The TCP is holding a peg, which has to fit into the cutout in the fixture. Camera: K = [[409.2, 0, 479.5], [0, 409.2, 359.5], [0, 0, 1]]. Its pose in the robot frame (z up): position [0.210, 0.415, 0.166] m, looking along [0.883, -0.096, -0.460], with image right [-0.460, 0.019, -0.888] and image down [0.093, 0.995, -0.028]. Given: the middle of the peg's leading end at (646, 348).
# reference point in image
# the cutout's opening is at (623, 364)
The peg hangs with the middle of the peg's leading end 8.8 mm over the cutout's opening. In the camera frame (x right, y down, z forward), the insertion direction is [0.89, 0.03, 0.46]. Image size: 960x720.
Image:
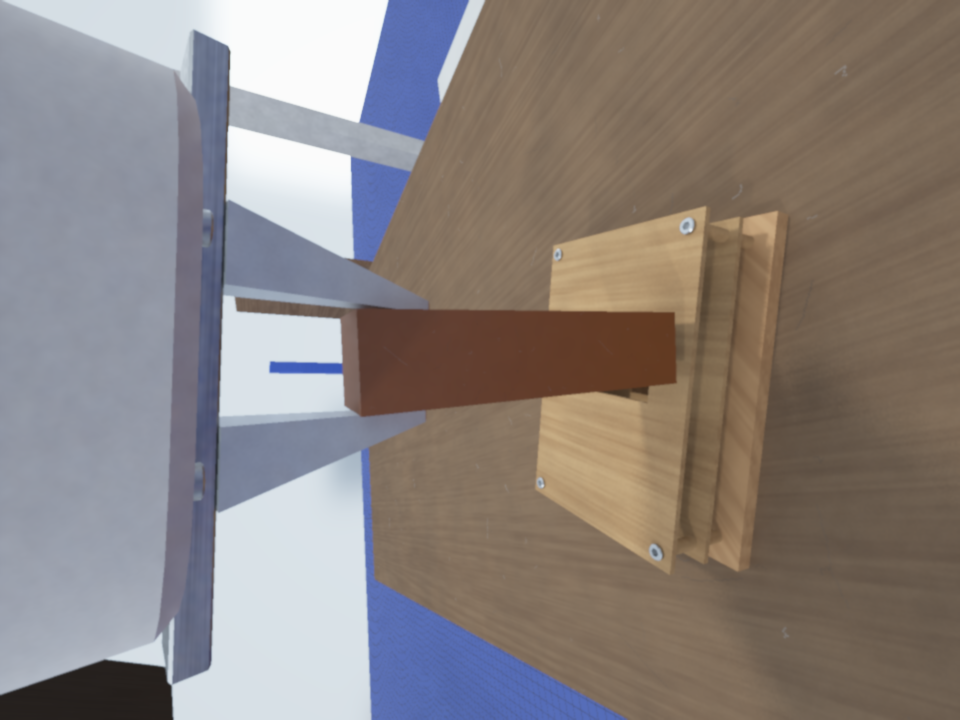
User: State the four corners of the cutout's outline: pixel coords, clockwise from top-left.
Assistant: (602, 330), (653, 332), (647, 403), (597, 392)
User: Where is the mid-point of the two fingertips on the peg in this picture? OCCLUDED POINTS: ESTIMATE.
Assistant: (423, 361)
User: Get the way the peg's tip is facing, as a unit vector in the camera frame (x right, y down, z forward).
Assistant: [0.89, -0.05, 0.45]
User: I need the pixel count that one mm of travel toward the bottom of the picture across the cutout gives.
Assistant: 2.5
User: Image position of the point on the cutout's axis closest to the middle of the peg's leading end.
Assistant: (606, 364)
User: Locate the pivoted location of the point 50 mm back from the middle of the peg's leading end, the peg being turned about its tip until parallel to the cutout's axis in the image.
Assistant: (526, 341)
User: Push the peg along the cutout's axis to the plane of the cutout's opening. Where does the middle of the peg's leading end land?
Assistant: (663, 349)
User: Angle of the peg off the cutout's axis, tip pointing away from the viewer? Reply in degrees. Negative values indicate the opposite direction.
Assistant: 0
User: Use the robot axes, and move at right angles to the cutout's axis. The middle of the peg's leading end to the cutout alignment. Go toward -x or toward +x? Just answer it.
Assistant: +x
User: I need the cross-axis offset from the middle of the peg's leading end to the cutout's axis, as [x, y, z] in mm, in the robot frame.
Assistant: [19.0, 3.9, 0.0]
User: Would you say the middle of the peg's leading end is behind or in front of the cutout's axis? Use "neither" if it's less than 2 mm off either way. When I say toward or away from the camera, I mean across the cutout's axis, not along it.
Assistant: In front
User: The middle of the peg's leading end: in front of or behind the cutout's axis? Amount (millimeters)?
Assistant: In front, 18 mm
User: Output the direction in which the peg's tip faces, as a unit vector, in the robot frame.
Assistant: [-0.01, -0.07, -1.00]
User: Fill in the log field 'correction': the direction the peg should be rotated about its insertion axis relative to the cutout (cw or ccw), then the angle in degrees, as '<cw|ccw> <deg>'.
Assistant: cw 5
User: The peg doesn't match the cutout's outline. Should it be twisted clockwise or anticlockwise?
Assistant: clockwise
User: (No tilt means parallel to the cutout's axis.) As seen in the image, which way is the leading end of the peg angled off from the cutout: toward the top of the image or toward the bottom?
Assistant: top
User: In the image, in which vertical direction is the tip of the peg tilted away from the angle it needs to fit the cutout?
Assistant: Up
